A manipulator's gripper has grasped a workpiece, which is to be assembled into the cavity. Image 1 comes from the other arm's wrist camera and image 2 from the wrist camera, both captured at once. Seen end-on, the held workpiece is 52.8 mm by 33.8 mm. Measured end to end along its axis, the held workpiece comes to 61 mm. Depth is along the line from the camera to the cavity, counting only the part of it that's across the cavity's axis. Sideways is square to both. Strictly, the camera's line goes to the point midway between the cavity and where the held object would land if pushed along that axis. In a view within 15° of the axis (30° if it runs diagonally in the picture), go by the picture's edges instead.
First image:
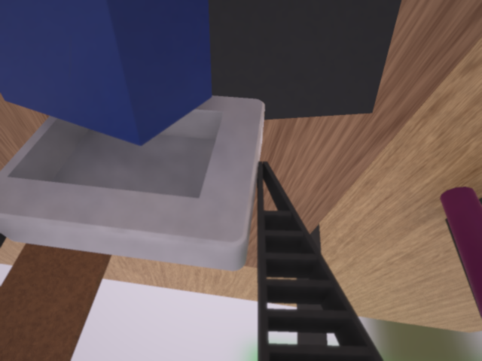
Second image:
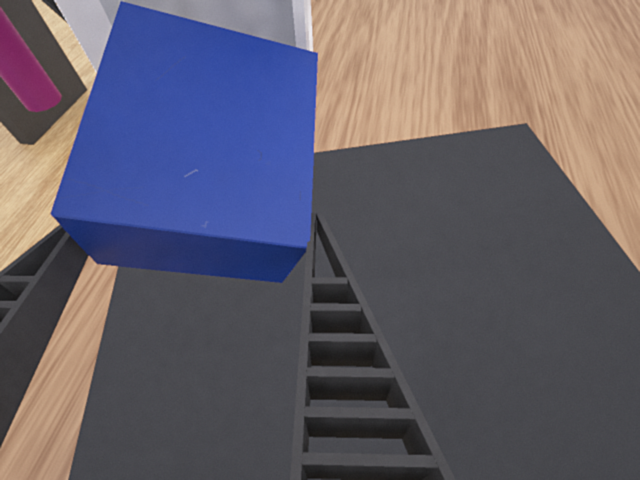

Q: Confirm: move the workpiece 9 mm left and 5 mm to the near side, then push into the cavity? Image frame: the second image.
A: Not yet. Swing the workpiece's tail end 6° left and 10° to the near side, pivoting on its leading end. Twist it 18° counterclockwise, as seen from its tail end. Then make that move, and slide it straight in.

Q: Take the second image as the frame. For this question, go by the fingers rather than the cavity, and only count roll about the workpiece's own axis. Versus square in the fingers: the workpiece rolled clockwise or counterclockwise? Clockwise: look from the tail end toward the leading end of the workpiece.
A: clockwise
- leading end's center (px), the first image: (112, 99)
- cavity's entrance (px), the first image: (126, 140)
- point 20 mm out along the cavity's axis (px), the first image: (101, 85)
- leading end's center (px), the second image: (223, 73)
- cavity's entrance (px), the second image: (203, 30)
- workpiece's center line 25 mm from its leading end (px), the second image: (212, 139)
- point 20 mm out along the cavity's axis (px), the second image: (189, 67)
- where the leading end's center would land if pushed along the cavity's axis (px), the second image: (227, 58)
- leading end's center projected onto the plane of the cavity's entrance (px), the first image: (121, 121)
